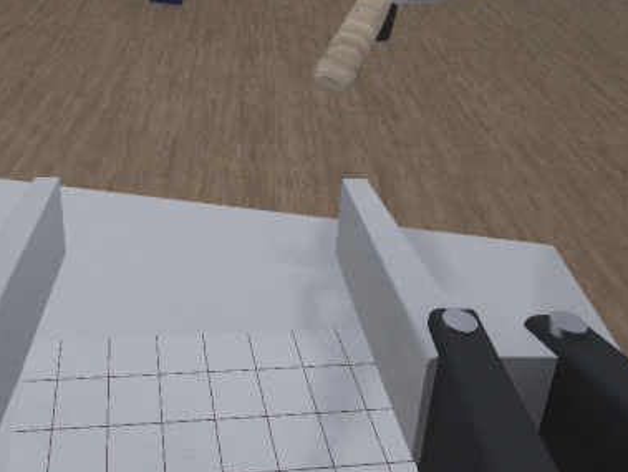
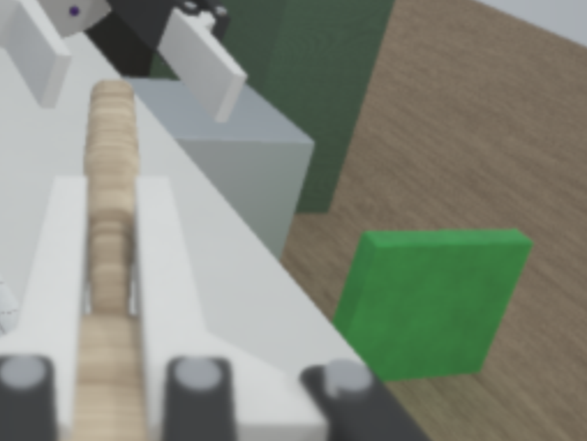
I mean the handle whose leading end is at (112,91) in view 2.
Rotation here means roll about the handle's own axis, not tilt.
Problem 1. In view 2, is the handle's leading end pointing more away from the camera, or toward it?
away
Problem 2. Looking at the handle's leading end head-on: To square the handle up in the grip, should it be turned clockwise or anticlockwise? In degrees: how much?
0.0°
